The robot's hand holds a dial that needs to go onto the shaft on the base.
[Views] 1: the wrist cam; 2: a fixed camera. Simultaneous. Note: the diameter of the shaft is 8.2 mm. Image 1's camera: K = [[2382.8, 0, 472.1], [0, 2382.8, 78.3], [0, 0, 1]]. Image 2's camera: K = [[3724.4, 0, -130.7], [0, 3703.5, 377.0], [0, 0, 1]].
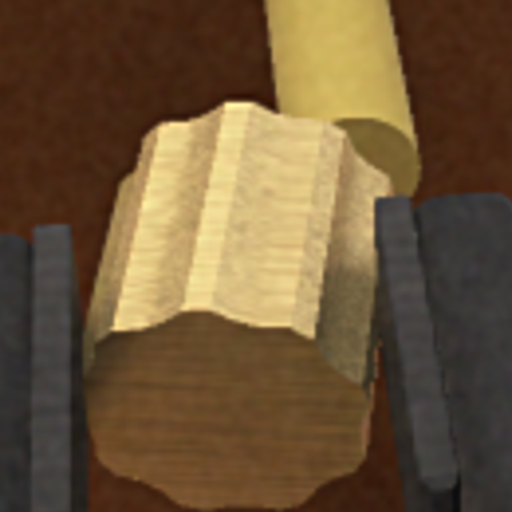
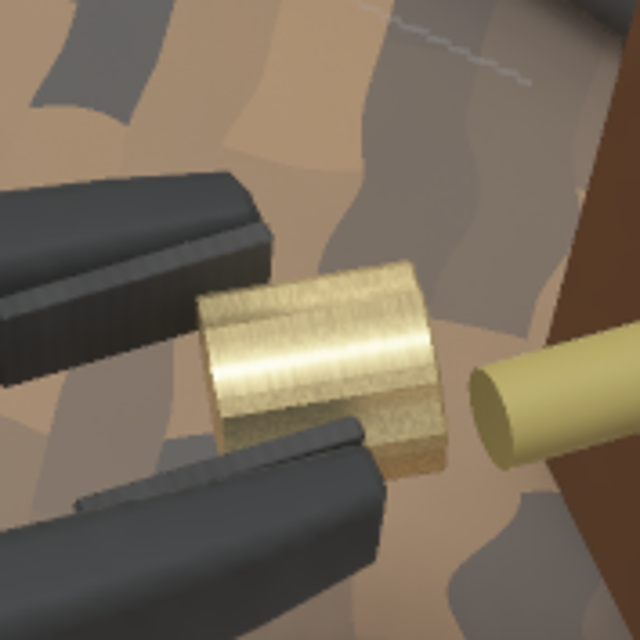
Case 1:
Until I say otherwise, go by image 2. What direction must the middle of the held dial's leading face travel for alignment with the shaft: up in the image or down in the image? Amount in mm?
5.3 mm down

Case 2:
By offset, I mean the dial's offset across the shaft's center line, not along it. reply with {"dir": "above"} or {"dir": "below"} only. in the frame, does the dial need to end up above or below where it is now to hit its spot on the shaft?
{"dir": "below"}

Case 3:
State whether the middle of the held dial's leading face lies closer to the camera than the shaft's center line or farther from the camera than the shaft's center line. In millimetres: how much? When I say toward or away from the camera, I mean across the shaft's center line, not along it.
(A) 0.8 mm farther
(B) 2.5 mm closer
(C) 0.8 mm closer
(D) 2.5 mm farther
D

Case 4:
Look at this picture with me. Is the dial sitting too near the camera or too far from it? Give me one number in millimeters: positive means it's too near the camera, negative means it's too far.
-2.5 mm

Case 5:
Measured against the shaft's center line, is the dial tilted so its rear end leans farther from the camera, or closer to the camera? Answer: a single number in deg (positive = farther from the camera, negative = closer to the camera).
11

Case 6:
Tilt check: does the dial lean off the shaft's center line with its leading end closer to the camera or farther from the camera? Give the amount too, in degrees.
11° closer

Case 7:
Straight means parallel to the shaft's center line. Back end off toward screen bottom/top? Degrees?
Toward screen top, 6°

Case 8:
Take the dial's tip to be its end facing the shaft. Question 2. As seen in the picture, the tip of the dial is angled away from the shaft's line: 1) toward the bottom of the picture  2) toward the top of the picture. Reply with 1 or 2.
1
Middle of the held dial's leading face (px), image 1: [259, 203]
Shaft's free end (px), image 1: [353, 172]
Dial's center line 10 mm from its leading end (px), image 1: [237, 325]
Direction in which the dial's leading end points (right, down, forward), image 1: [0.06, -0.65, 0.76]
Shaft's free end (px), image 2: [491, 419]
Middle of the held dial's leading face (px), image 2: [428, 364]
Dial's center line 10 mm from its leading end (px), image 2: [299, 386]
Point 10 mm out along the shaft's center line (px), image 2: [369, 453]
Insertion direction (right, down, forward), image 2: [0.95, -0.26, 0.16]
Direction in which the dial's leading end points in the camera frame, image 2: [0.98, -0.17, -0.04]
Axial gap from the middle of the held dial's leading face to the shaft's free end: 2.8 mm
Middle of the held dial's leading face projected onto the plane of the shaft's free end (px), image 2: [461, 355]
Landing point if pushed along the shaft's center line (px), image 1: [257, 175]

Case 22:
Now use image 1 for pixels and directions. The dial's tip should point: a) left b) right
a
